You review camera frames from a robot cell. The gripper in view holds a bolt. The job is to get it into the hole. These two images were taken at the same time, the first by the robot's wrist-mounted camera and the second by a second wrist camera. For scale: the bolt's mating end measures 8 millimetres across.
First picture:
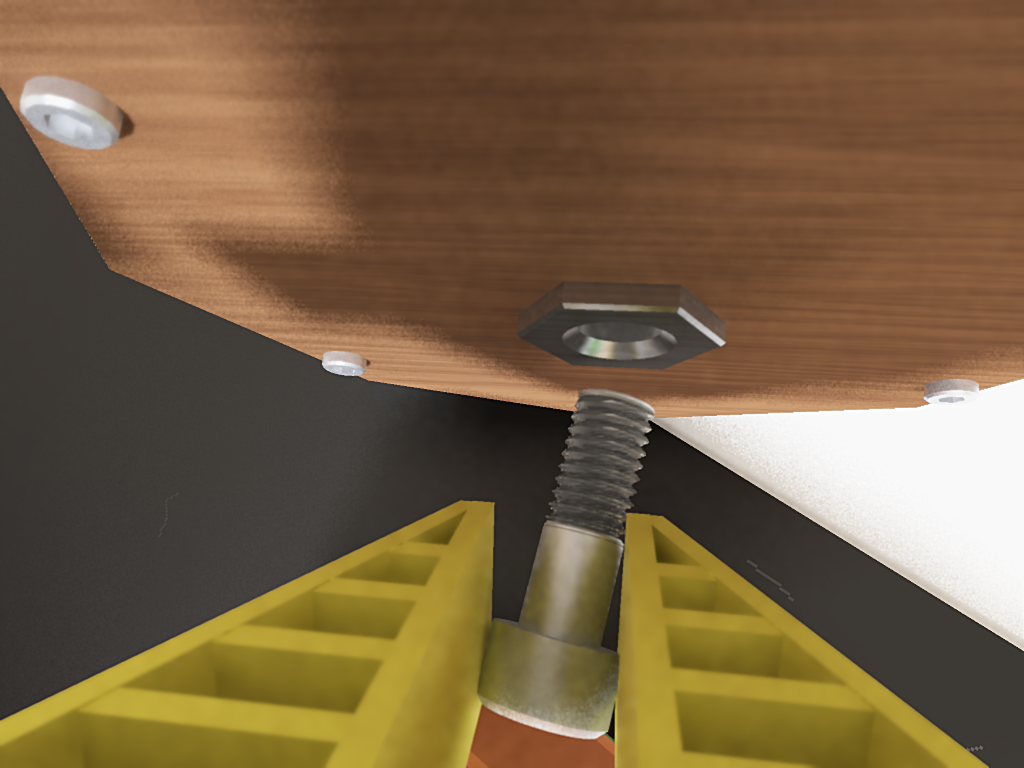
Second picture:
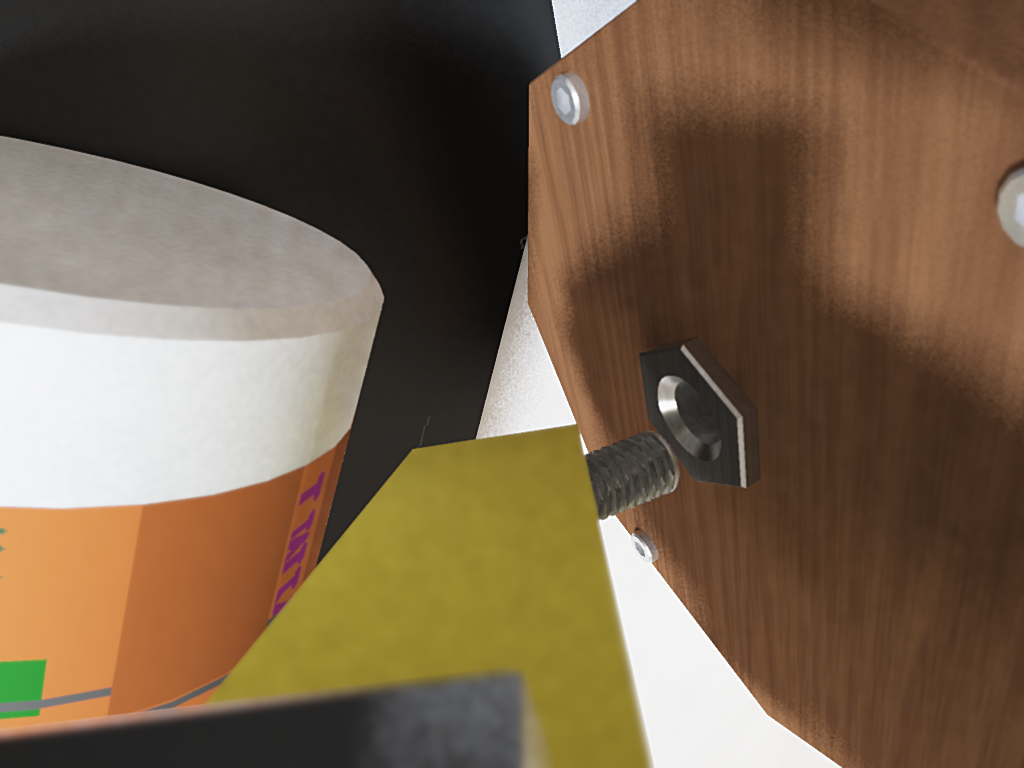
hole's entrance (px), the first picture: (618, 342)
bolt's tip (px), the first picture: (616, 401)
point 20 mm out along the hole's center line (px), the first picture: (609, 532)
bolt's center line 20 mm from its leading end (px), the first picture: (566, 604)
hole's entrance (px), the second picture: (688, 418)
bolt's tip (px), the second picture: (659, 460)
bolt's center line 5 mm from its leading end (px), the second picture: (625, 474)
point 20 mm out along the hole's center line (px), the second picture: (555, 493)
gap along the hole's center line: 7.5 mm
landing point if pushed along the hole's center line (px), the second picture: (708, 432)
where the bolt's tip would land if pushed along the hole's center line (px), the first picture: (620, 329)
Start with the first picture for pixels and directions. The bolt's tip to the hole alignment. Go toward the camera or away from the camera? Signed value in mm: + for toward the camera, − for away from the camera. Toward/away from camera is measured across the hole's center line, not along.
-3.7
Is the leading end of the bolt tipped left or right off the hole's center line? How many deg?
right, 11 degrees
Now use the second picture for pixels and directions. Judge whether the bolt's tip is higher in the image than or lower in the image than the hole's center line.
lower
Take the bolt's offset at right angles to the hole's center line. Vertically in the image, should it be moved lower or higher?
Higher
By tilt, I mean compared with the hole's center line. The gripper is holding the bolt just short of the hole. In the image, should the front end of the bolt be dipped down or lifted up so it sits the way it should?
up
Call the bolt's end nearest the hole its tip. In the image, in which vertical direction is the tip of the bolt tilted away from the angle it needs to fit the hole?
Down
